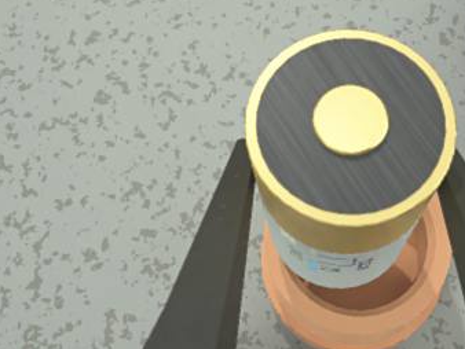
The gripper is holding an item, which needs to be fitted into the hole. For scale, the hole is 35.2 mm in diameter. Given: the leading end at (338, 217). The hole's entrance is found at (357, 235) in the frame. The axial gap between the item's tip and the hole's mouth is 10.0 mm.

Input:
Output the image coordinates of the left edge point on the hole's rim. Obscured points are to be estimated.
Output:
(287, 223)
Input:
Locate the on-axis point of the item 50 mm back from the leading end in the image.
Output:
(347, 145)
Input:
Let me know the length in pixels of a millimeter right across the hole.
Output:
4.1
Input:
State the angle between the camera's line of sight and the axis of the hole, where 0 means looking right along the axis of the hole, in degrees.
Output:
14.9°
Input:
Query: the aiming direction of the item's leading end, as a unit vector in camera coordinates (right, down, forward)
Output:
[0.02, 0.40, 0.92]
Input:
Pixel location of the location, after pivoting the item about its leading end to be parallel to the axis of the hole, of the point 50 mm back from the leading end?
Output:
(347, 135)
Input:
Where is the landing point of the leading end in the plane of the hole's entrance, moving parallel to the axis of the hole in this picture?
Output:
(336, 228)
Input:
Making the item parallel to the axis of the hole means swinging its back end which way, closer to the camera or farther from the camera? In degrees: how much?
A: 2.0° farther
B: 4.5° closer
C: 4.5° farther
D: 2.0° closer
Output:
A
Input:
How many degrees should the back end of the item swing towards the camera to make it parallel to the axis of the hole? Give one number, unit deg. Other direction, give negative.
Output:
-2.0
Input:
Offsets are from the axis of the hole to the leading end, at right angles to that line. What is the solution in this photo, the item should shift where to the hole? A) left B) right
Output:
B
